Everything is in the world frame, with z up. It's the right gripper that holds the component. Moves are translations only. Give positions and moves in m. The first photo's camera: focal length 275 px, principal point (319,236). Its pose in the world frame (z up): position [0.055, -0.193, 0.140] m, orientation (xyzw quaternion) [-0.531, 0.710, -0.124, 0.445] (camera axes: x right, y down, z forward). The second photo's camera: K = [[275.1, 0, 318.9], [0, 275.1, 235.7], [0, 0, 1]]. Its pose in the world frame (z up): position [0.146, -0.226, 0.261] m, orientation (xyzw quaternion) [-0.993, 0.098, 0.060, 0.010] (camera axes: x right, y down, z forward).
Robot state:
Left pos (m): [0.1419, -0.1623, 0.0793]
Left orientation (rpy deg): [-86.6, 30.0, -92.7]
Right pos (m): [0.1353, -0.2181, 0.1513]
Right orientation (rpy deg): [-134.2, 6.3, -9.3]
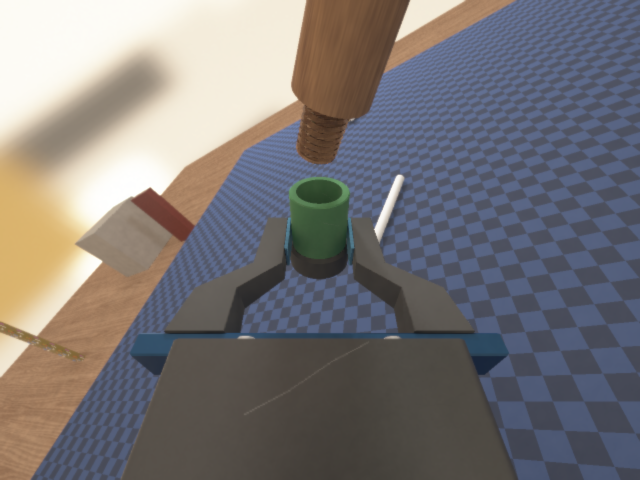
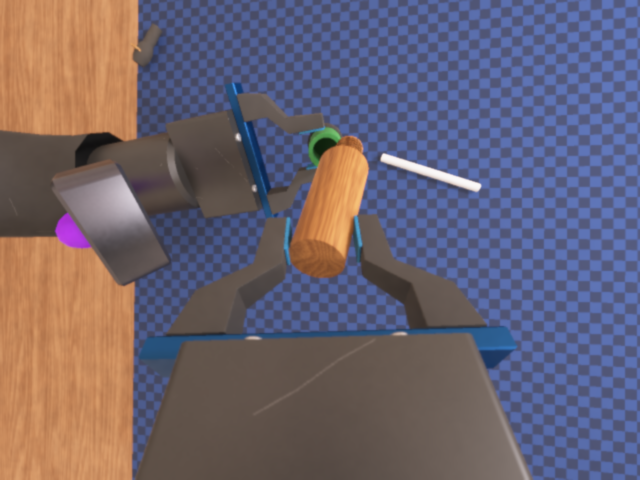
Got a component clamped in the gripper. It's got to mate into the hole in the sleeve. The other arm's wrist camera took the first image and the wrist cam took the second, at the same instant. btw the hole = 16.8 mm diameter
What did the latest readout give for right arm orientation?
[-134.2, 6.3, -9.3]
